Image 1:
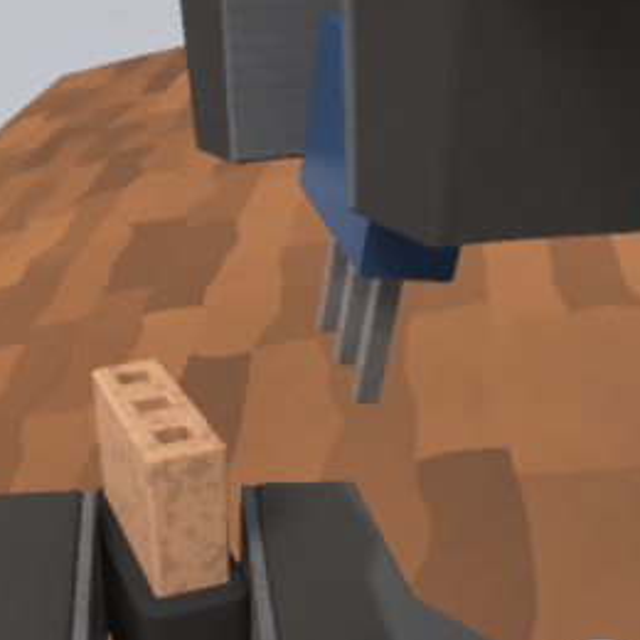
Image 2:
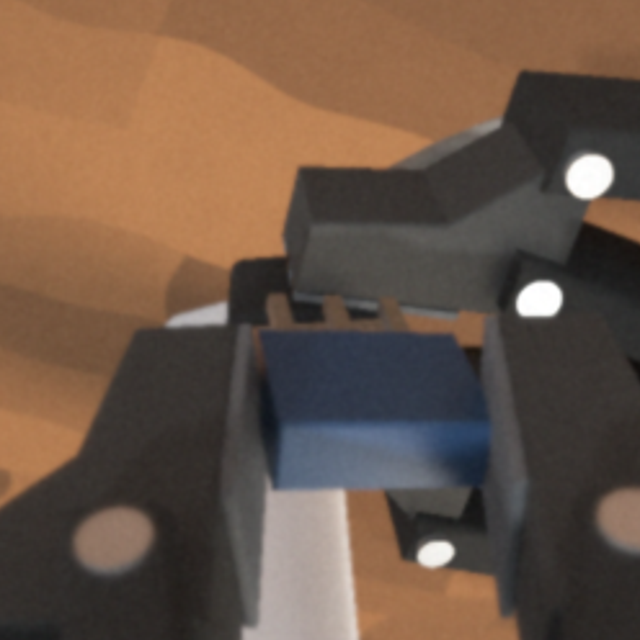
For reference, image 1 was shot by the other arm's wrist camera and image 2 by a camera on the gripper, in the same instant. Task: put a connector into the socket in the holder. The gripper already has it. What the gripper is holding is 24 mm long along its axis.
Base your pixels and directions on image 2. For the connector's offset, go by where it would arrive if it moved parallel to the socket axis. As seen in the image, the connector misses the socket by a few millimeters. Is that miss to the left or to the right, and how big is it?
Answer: To the right, 2.0 mm

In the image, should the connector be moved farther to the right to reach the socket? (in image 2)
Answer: No

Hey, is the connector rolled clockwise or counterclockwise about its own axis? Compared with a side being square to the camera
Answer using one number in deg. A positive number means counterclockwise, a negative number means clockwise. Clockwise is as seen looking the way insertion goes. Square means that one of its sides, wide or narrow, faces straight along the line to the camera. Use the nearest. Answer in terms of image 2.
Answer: -24

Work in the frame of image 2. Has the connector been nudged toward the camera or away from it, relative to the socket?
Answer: Toward it

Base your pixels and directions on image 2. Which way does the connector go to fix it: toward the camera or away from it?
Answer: Away from the camera, 13.8 mm.

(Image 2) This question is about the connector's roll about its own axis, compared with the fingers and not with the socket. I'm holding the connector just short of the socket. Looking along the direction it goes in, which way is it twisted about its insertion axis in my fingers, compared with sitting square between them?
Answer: Clockwise

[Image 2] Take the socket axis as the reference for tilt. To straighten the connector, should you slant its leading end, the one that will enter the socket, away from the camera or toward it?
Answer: toward

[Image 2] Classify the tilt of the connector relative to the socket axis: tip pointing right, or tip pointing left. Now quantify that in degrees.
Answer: 8° left

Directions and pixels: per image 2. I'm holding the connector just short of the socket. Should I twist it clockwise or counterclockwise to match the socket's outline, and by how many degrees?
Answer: Counterclockwise, 10 degrees.
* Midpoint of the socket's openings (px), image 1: (153, 401)
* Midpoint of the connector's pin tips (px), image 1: (345, 360)
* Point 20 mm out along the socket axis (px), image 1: (137, 119)
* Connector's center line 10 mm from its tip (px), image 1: (368, 233)
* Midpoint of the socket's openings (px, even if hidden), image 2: (316, 408)
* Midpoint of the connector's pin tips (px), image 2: (331, 302)
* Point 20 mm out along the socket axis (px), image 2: (323, 555)
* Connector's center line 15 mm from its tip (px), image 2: (363, 392)
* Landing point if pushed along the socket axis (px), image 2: (330, 291)
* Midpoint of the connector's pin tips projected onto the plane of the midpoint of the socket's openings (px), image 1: (344, 382)

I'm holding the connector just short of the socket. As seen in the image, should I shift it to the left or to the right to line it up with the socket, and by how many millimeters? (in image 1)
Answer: To the left, 13.7 mm

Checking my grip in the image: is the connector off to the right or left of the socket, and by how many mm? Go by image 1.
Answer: Right, 13.7 mm

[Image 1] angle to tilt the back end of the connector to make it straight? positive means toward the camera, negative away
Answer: -6°

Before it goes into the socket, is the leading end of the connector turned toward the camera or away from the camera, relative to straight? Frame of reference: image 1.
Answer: away
